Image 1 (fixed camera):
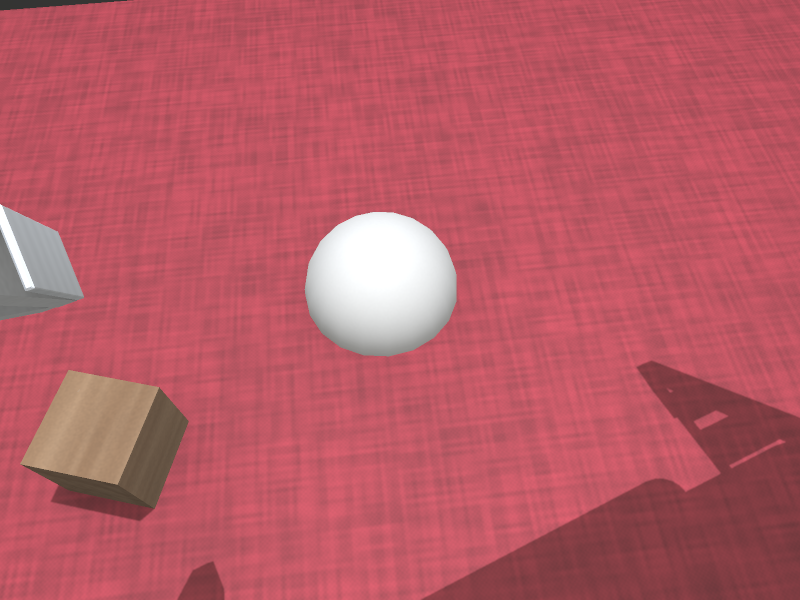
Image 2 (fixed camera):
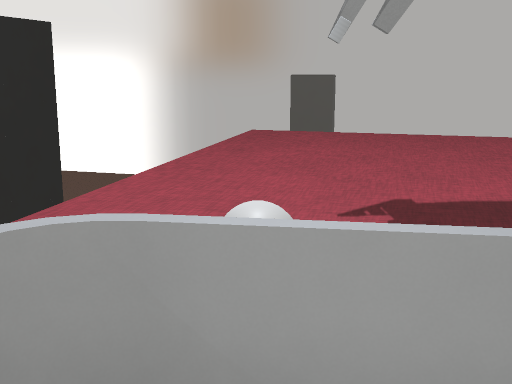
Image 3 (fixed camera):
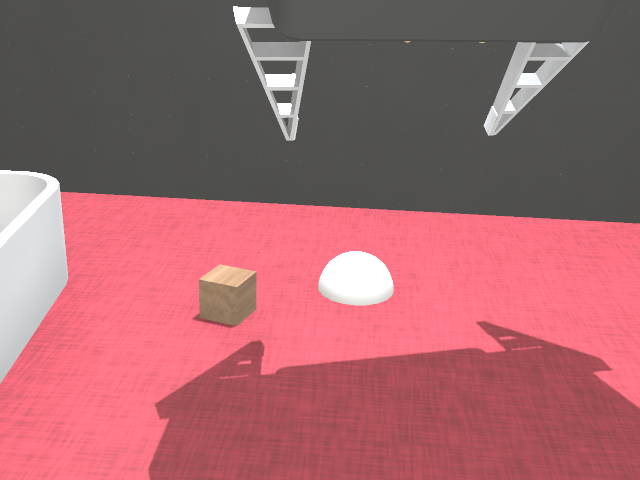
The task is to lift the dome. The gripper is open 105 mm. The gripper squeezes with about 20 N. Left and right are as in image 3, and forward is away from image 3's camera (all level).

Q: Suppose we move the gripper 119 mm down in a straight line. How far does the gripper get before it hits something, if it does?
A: About 110 mm
